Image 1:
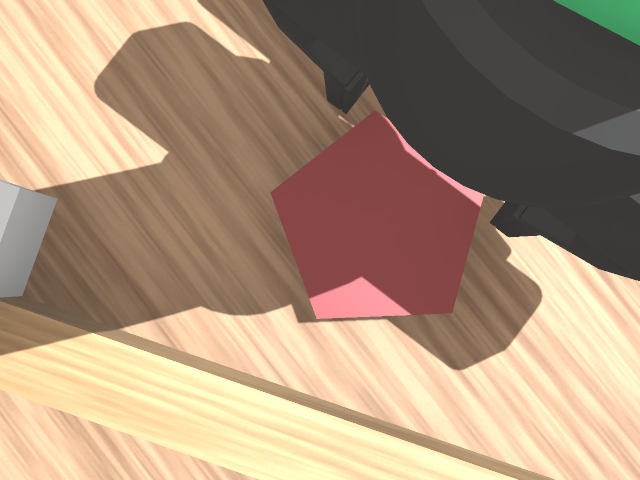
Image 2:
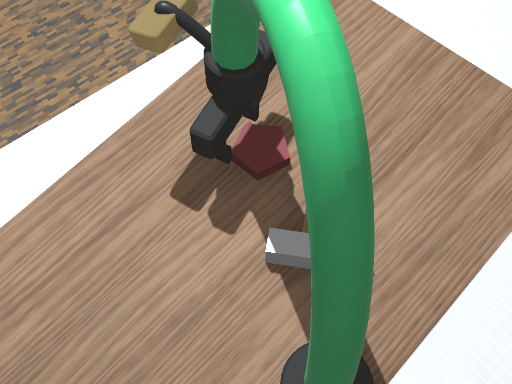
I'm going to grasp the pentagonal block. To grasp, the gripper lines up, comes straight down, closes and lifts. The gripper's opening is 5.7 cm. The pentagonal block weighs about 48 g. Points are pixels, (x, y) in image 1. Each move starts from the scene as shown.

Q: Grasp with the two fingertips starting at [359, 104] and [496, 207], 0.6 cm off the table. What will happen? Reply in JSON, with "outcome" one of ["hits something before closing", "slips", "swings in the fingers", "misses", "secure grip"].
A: {"outcome": "secure grip"}

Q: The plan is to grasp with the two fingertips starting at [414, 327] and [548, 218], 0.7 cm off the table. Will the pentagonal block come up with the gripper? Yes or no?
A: No

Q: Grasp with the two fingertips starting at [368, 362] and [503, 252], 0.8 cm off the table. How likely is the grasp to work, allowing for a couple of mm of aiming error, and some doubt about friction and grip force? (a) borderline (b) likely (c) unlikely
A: c

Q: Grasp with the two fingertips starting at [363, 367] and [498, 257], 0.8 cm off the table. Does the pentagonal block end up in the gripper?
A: No.

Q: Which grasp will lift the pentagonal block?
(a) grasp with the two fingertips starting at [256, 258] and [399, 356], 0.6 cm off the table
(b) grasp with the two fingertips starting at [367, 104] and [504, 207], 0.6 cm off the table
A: (b)

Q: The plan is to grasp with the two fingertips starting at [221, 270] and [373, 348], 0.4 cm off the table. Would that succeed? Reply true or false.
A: false
